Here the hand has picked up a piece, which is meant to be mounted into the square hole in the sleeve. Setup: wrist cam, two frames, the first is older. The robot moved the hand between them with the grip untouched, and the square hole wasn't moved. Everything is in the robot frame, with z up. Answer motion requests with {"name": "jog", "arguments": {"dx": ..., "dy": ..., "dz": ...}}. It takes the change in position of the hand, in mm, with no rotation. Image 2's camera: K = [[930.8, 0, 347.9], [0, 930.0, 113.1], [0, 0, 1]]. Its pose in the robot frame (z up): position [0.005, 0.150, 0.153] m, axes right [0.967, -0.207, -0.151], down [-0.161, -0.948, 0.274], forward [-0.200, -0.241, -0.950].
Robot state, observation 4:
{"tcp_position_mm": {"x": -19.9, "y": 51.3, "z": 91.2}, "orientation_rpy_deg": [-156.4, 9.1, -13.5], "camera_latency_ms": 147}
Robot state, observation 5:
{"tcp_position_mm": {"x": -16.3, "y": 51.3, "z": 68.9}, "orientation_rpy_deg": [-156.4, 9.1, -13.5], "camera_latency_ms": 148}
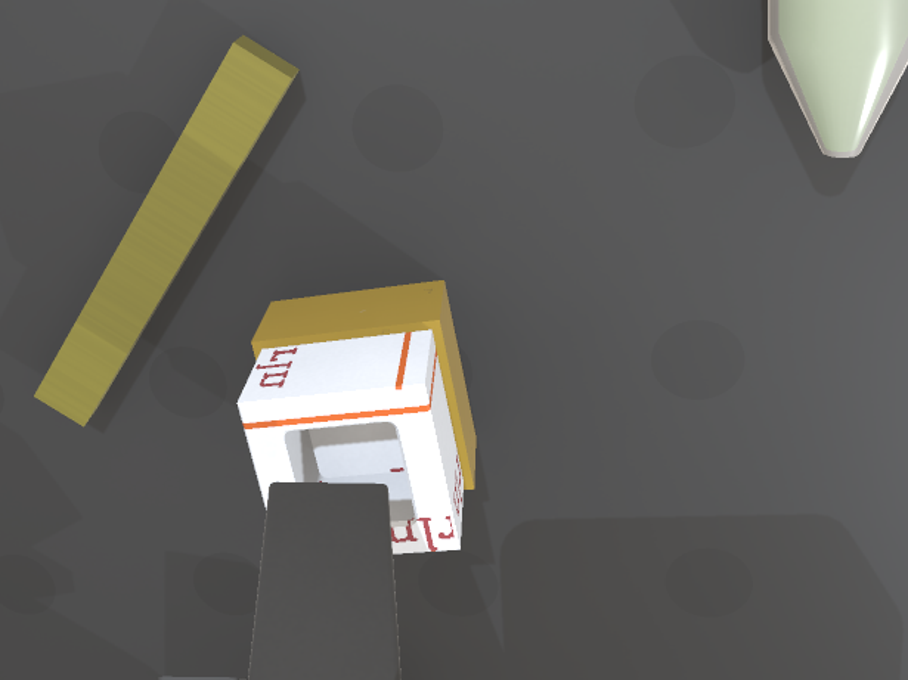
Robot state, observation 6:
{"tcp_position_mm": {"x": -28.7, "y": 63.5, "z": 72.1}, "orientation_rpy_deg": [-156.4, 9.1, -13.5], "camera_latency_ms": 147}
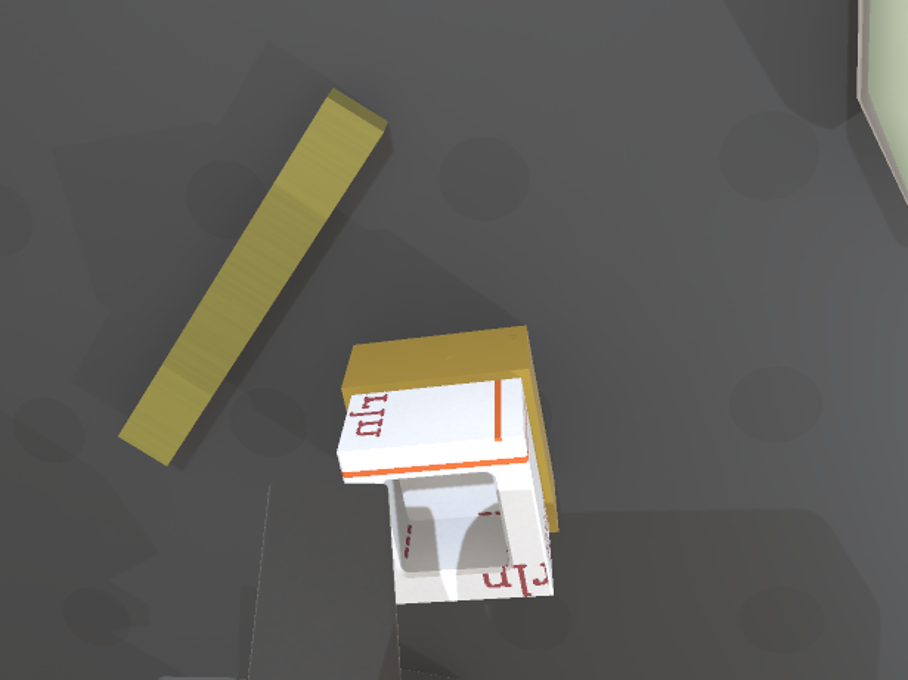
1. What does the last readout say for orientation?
[-156.4, 9.1, -13.5]
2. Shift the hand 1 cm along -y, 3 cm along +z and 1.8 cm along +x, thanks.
{"name": "jog", "arguments": {"dx": 18.0, "dy": -10.0, "dz": 30.0}}
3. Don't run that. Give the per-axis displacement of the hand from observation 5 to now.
{"x": -12.4, "y": 12.2, "z": 3.2}
